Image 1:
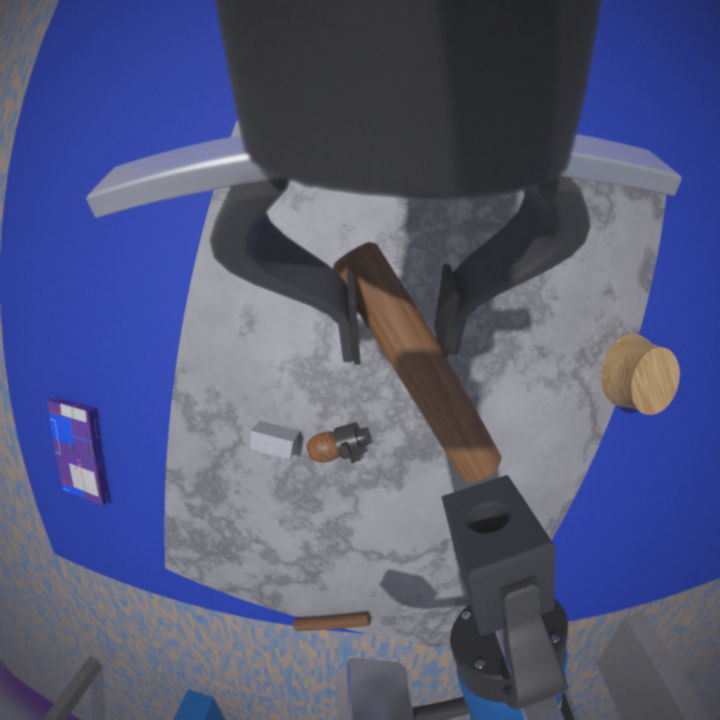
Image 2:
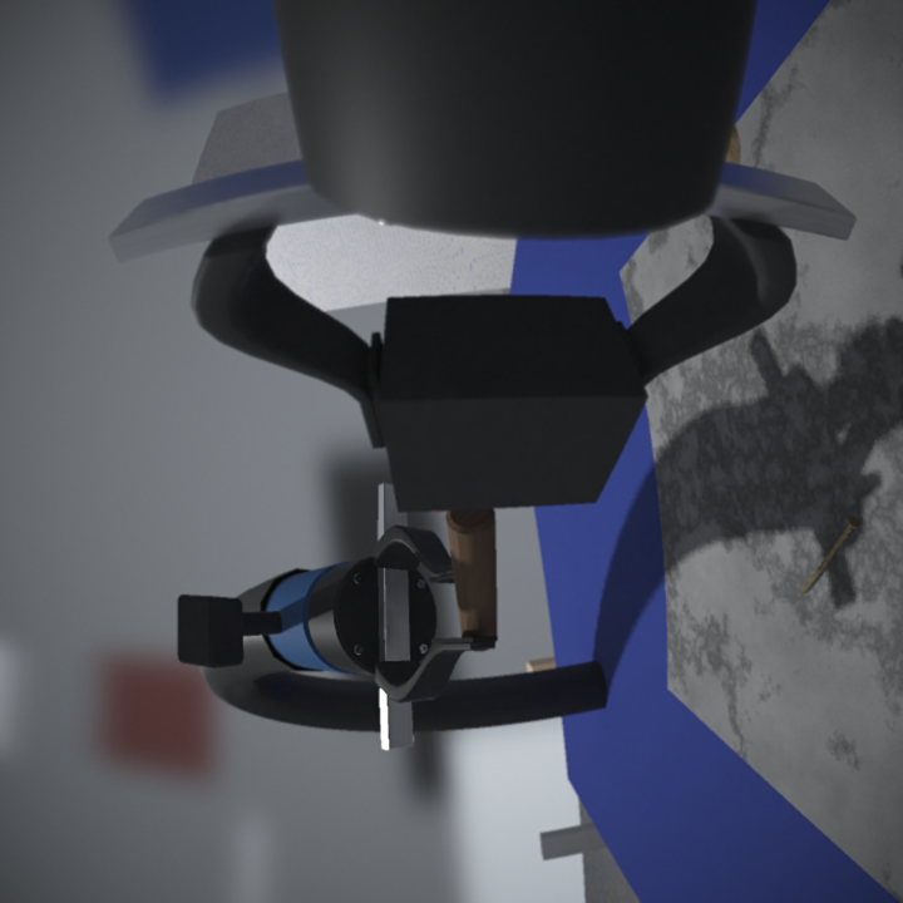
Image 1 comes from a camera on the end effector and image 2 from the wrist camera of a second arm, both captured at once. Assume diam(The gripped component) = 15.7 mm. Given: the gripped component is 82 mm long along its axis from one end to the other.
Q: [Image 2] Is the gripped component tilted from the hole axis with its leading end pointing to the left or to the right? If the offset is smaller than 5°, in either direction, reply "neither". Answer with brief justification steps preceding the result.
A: Leading end at x=470, y=512
50 mm back along its center line: x=477, y=599
If it were straight, that would be at x=464, y=570
The difference has a component of 15.9 px to the right
At about 2.51 px/mm, that's 15.9 / 2.51 = 6.3 mm
Its tail end leans asin(6.3 / 50) = 7° that way, so its leading end points to the left
=> left
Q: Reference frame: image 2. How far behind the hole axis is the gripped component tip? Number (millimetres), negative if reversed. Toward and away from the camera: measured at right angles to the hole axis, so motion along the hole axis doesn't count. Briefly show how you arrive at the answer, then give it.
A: Image 2: leading end at x=470, y=512, hole at x=495, y=463
Image 1: leading end at x=482, y=469, hole at x=488, y=517
Let g be the gap along the axis, d the offset away from image 2's camera, and s the offset to the right in image 2
s ≈ -5.5 mm
In image 2 it looks 16.4 mm out along the axis: 0.57 g - 0.82 d - 0.03 s = 16.4
In image 1 it looks 16.4 mm out along the axis: 0.75 g + 0.25 d + 0.61 s = 16.4
Solving: g = 26.7 mm, d = -1.2 mm
=> -1.2
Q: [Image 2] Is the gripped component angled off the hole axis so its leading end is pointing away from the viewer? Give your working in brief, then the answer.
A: Leading end at x=470, y=512
50 mm back along its center line: x=477, y=599
If it were straight, that would be at x=464, y=570
The difference has a component of 28.7 px toward the viewer
At about 2.34 px/mm, that's 28.7 / 2.34 = 12.3 mm
Its tail end leans asin(12.3 / 50) = 14° that way, so its leading end points away from the viewer
=> yes
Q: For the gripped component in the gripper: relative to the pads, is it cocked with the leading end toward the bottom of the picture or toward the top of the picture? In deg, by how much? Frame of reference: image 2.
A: up, 28°
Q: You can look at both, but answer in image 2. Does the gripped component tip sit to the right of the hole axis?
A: no
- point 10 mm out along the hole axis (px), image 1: x=484, y=497
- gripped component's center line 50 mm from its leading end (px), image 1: x=408, y=344
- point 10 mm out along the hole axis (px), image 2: x=492, y=483
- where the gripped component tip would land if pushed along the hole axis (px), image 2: x=474, y=464
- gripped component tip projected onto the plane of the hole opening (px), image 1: x=492, y=525
